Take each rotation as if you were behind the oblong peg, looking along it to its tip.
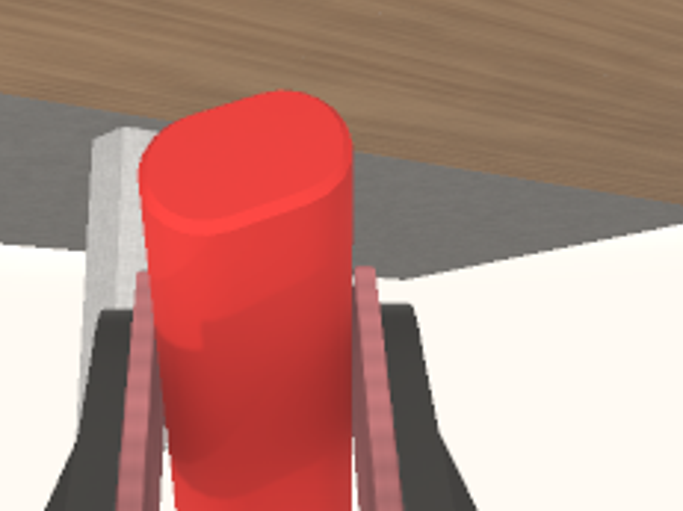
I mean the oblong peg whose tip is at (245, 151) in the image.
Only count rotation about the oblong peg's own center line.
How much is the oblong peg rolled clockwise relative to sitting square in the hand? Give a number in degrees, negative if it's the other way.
+19
